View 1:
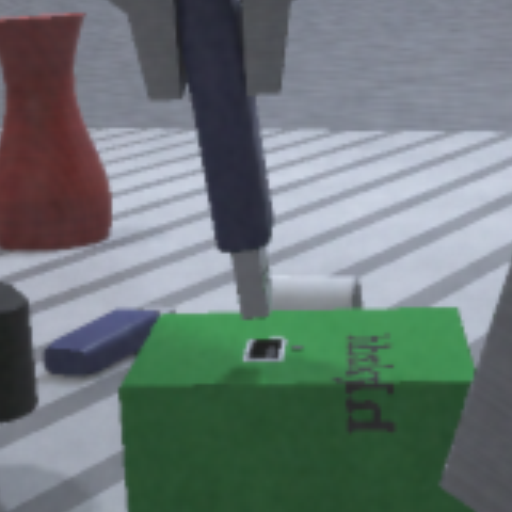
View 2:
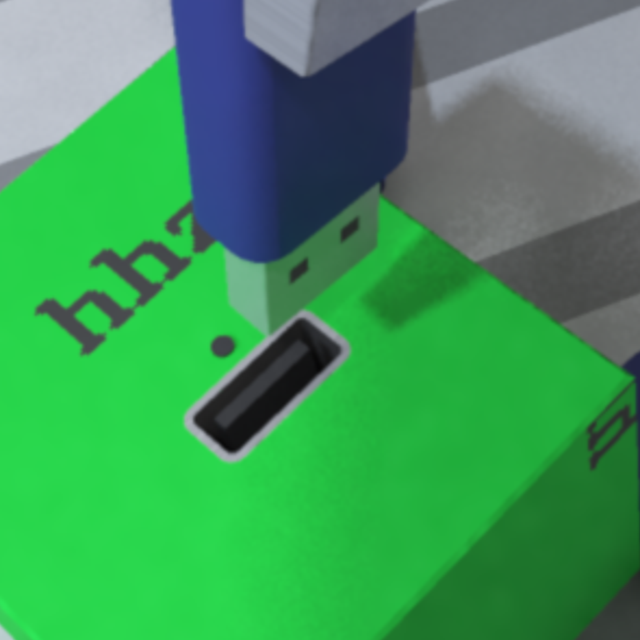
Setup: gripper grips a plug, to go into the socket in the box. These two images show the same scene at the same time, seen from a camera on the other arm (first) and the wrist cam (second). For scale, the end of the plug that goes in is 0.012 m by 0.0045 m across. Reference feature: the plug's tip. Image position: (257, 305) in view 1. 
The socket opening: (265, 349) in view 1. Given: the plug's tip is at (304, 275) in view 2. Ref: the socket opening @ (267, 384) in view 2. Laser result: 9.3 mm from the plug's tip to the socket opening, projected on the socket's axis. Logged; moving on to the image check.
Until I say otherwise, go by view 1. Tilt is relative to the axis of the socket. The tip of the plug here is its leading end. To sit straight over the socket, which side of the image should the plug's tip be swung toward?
Left

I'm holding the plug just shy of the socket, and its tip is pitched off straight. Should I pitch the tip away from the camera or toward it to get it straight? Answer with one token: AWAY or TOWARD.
TOWARD

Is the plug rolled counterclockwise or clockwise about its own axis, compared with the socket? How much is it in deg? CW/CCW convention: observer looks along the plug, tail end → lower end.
0°

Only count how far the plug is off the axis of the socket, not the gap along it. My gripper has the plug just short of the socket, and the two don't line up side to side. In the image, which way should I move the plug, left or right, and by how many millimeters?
Right, 1 mm

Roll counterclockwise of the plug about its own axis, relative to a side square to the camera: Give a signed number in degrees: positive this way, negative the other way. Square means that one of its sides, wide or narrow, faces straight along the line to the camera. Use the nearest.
-7

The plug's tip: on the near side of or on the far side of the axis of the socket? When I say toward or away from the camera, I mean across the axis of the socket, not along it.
near side

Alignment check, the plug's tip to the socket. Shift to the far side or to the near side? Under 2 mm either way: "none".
far side
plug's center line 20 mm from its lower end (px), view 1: (238, 187)
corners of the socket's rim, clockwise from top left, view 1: (252, 340), (282, 339), (278, 360), (246, 360)
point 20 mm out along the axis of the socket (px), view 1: (260, 233)
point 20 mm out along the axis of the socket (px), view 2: (213, 246)
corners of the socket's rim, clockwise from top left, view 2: (189, 419), (301, 314), (345, 350), (232, 457)
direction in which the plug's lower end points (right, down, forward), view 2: [-0.02, 0.56, 0.83]
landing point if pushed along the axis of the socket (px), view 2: (324, 337)
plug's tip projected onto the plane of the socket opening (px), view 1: (260, 360)
